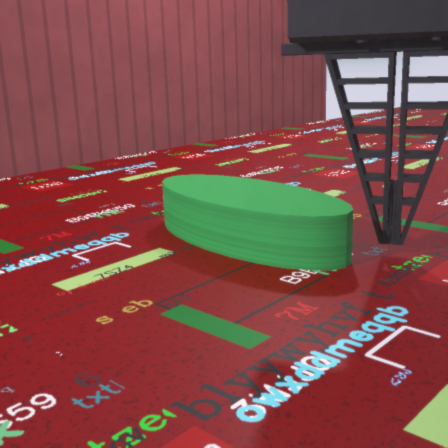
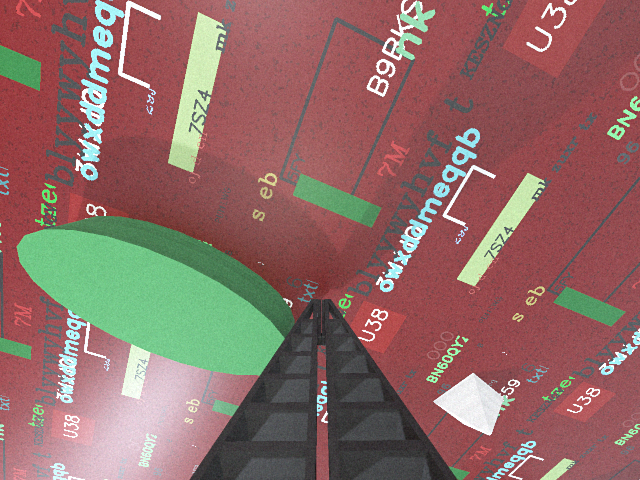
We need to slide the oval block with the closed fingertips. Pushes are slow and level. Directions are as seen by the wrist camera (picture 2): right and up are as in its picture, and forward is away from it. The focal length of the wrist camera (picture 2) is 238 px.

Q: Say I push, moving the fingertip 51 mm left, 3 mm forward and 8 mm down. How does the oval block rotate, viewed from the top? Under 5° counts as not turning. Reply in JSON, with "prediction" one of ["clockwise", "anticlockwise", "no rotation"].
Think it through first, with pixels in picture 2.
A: The push goes from [321, 302] to [242, 314].
In picture 2, it goes mostly left.
The center of mass is at [179, 296]. Projected to the push's height, it's at [186, 289].
The push's line passes below the center of mass.
Pushing left, below the center of mass, turns it clockwise.
Answer: {"prediction": "clockwise"}

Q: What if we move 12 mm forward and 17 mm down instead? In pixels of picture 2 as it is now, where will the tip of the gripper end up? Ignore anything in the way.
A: [321, 322]
